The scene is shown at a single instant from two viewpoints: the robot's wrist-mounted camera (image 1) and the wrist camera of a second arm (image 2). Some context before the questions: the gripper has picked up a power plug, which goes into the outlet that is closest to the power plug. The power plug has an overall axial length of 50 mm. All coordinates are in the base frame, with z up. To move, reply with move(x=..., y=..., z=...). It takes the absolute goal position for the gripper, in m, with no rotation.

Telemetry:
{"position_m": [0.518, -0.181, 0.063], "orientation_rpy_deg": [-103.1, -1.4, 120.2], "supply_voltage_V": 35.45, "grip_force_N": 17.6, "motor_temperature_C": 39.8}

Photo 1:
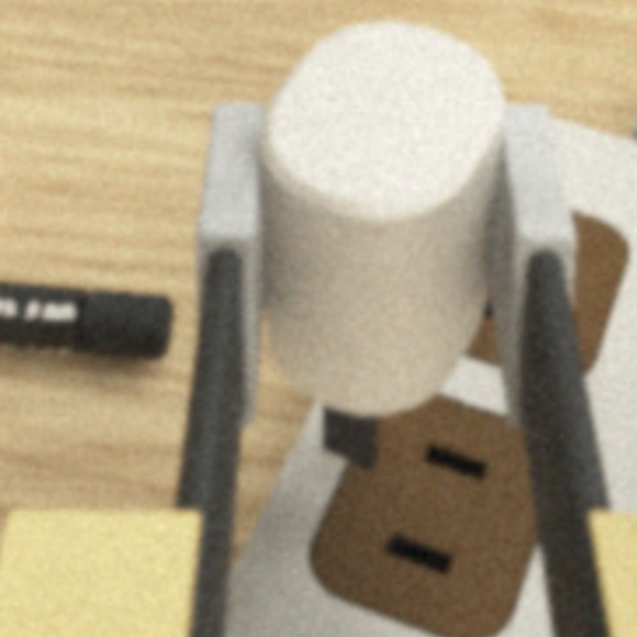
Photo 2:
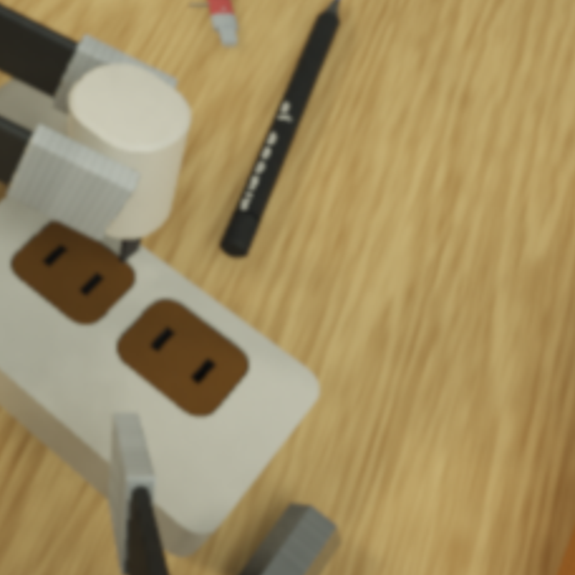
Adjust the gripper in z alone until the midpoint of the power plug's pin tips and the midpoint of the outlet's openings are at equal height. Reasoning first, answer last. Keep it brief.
Now at [0.518, -0.181, 0.063]
Move by [0.000, 0.000, -0.007]
x: 0.518 + 0.000 = 0.518
y: -0.181 + 0.000 = -0.181
z: 0.063 - 0.007 = 0.056
Answer: move(x=0.518, y=-0.181, z=0.056)
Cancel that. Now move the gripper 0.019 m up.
move(x=0.518, y=-0.181, z=0.082)
